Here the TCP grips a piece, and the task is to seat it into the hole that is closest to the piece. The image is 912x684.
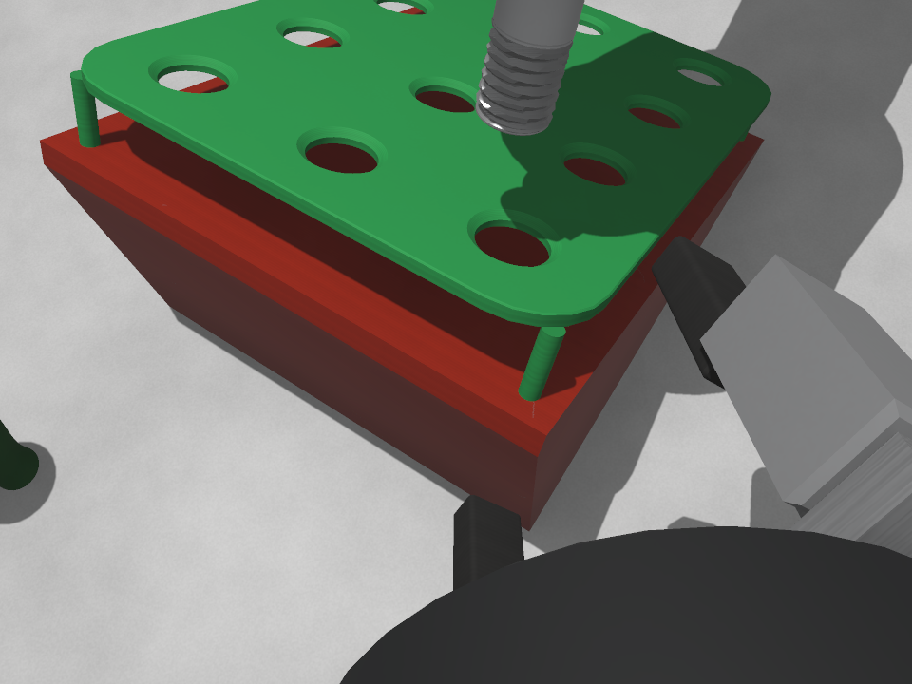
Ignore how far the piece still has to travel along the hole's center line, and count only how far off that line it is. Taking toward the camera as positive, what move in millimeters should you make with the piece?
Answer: 4 mm
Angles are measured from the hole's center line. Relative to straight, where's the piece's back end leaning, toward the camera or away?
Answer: It's leaning toward the camera.
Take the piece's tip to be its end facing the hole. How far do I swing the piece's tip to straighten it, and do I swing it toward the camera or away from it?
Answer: 5°, toward the camera
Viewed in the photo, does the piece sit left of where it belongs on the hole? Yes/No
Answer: Yes
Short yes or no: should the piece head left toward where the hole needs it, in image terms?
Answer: No
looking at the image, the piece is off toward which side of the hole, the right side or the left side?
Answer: the left side
